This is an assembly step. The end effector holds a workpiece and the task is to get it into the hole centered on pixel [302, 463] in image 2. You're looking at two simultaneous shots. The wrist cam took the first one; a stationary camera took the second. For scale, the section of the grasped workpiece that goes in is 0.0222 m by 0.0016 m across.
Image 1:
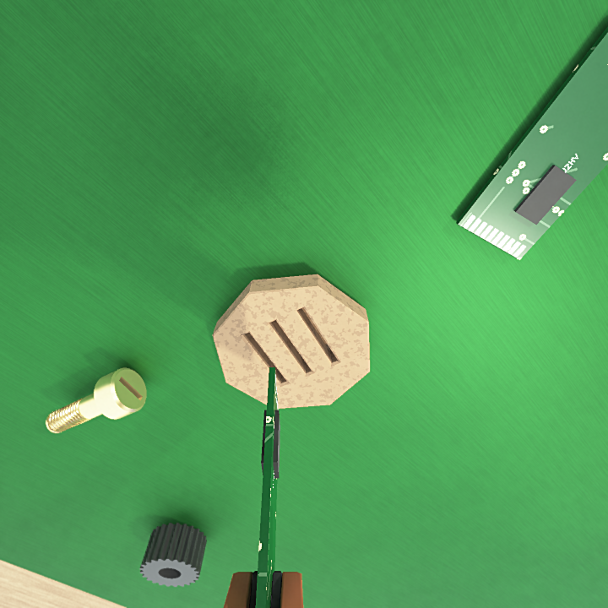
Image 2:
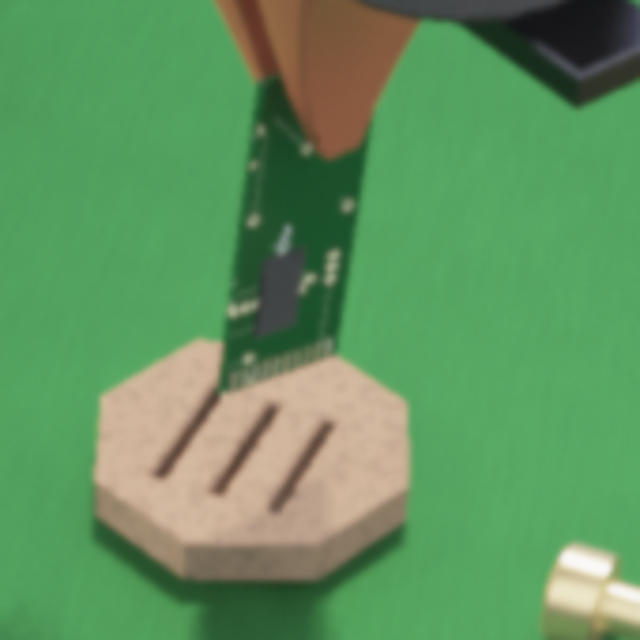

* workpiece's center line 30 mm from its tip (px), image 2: [300, 206]
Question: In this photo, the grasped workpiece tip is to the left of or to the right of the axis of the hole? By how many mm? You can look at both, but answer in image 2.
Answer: left, 4.4 mm
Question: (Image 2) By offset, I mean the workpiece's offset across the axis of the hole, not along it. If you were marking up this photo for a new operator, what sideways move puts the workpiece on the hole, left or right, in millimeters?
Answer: Right, 4.4 mm
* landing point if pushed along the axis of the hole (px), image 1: [278, 354]
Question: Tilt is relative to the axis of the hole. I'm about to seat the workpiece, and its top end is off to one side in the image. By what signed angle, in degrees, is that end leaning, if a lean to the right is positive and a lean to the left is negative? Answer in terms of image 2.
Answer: 5°
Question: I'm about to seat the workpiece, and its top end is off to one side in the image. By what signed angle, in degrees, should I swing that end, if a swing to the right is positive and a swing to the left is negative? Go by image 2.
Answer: -5°
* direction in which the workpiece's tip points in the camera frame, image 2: [-0.19, 0.85, 0.49]
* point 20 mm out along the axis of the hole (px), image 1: [258, 409]
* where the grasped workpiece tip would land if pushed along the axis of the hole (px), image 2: [273, 455]
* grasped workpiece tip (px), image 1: [274, 393]
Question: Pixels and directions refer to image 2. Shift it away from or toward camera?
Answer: Toward
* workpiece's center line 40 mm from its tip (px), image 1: [267, 562]
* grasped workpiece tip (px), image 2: [276, 374]
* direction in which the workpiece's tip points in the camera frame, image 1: [-0.03, -0.64, 0.77]
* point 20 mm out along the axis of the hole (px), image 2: [306, 364]
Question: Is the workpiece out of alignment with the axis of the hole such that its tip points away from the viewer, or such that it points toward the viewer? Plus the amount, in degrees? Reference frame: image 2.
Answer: toward, 6°
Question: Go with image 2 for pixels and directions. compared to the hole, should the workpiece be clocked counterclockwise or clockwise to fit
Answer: counterclockwise
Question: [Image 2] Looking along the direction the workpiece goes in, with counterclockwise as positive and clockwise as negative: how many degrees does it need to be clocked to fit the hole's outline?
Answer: 28°
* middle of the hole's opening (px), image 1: [265, 360]
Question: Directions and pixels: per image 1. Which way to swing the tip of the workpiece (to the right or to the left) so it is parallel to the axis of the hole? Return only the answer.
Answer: right
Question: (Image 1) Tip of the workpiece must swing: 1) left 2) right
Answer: 2
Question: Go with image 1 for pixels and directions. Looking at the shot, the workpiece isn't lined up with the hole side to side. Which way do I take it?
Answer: Left
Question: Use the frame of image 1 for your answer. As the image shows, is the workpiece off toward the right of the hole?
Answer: Yes
